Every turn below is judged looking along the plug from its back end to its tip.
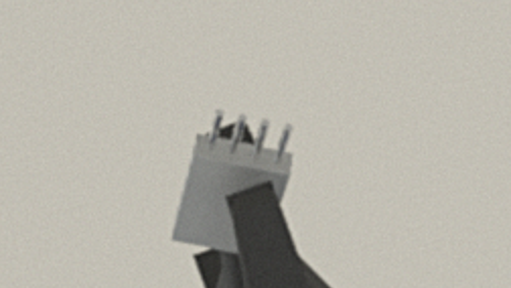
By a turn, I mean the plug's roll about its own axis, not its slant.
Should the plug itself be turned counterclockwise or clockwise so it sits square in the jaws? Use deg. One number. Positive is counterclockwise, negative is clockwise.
-25
